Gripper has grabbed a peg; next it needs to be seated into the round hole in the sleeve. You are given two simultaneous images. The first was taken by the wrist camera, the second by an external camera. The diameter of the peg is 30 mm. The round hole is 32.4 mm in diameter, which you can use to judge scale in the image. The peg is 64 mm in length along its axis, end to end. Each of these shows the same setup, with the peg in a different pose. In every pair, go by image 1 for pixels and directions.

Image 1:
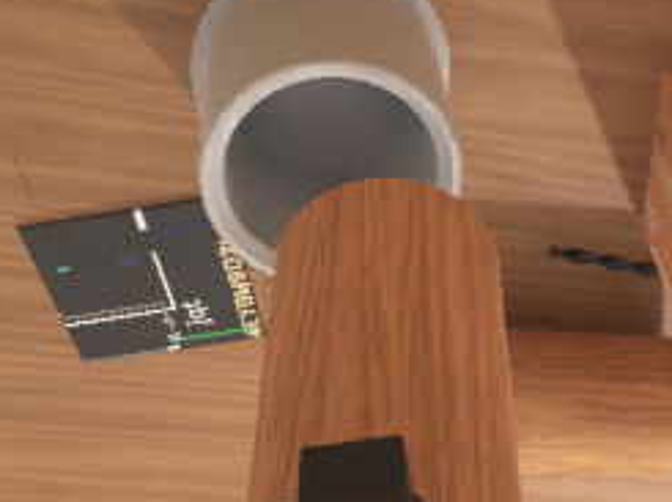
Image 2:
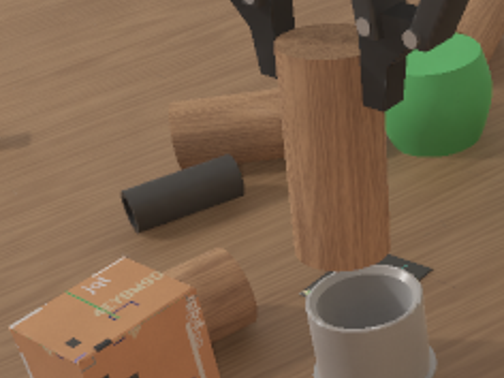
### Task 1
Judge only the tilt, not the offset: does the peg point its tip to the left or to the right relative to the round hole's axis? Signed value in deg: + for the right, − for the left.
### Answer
5
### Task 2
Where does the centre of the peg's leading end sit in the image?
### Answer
x=387, y=274
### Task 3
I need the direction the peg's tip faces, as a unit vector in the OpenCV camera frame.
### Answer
[0.01, -0.77, 0.64]

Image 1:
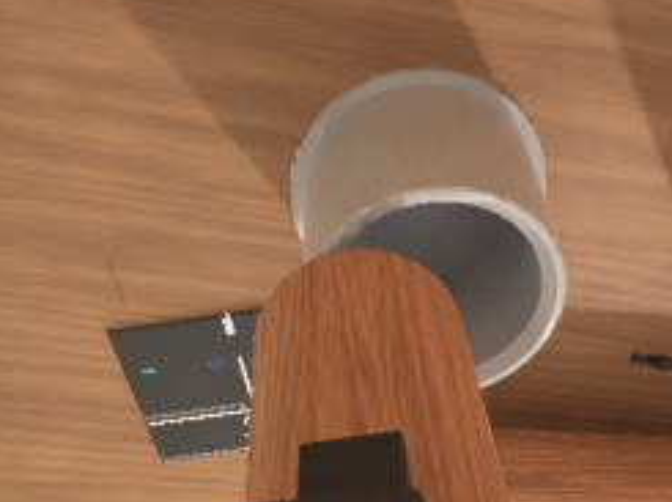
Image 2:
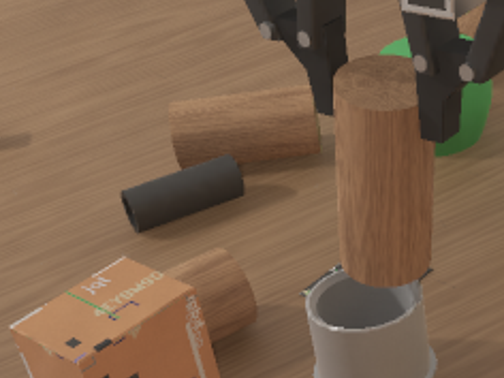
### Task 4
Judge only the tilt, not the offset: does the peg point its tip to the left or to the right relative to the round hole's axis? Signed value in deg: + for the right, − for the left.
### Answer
-1
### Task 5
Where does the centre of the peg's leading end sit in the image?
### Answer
x=359, y=346
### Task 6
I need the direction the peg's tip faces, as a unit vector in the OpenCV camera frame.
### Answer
[-0.07, -0.62, 0.78]

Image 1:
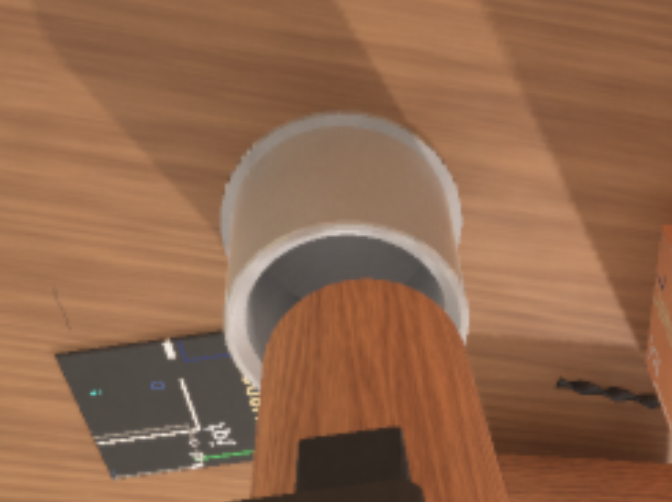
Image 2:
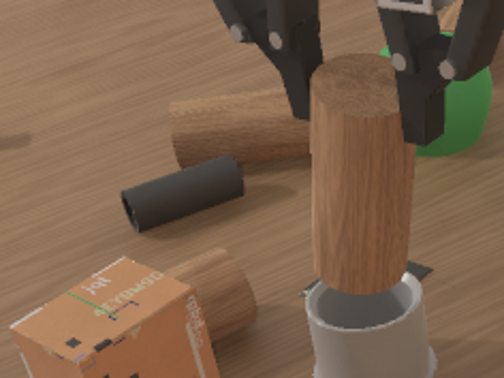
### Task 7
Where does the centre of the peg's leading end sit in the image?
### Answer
x=365, y=376
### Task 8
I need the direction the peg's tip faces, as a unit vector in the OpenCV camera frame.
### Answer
[-0.06, -0.54, 0.84]

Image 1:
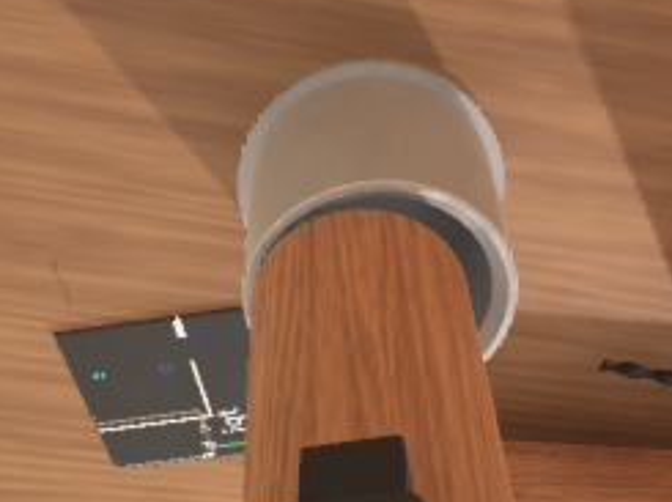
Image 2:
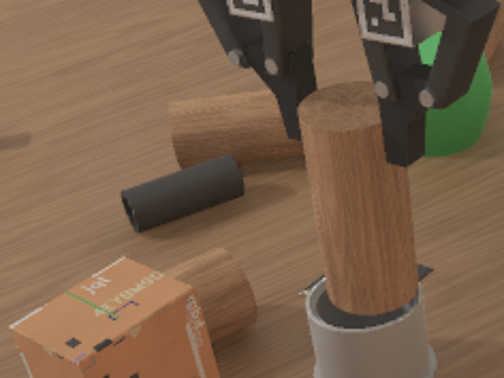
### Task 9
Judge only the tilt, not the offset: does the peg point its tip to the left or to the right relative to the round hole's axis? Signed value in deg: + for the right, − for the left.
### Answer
-1
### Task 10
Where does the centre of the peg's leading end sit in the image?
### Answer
x=360, y=306
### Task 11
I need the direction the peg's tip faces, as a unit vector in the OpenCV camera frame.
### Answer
[-0.07, -0.71, 0.70]

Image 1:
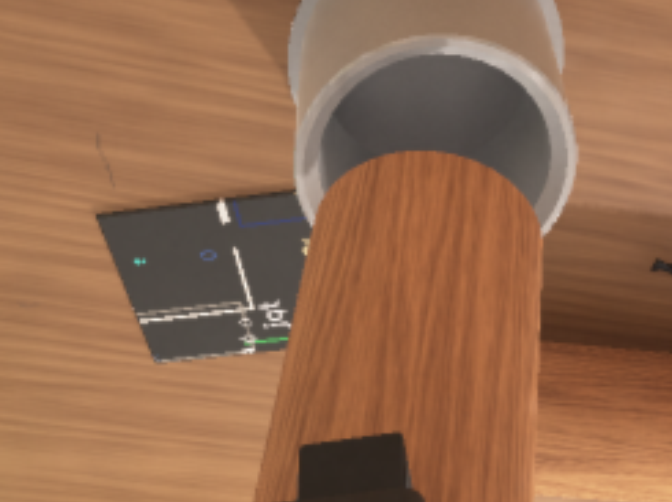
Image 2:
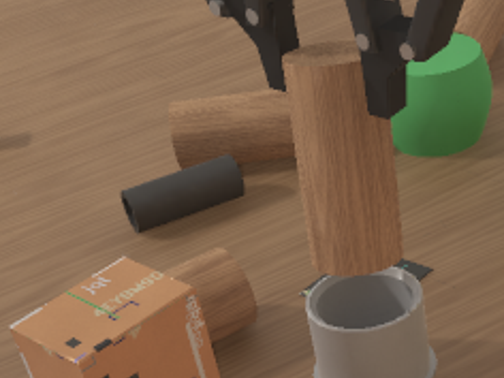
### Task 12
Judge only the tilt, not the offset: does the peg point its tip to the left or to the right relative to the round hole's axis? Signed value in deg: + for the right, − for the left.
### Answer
8
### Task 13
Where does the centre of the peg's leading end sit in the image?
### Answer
x=426, y=246
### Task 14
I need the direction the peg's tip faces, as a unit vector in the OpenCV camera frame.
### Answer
[0.11, -0.82, 0.56]

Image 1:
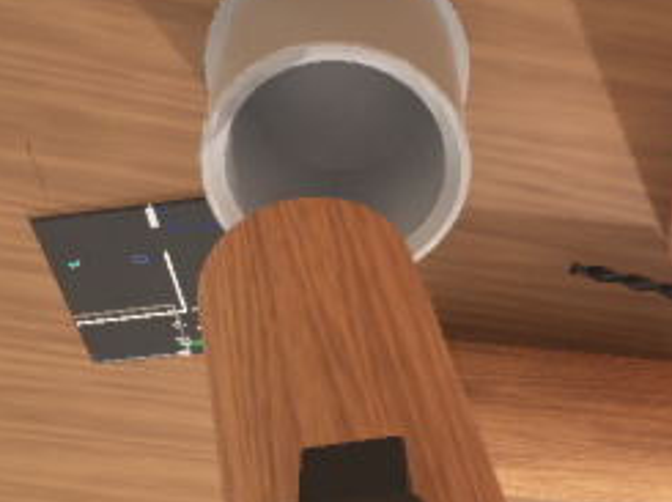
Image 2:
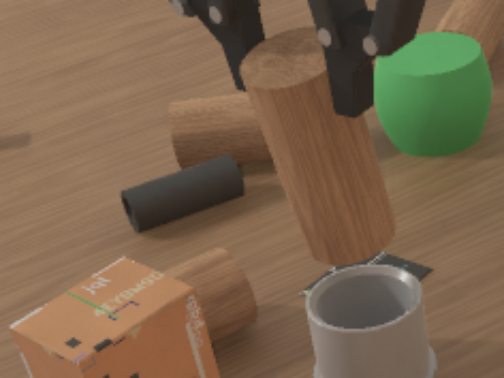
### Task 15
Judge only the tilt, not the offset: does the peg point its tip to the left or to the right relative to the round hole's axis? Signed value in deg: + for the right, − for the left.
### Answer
-10
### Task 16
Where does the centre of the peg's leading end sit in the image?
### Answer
x=308, y=294
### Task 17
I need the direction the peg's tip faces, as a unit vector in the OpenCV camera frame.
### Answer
[-0.20, -0.72, 0.66]
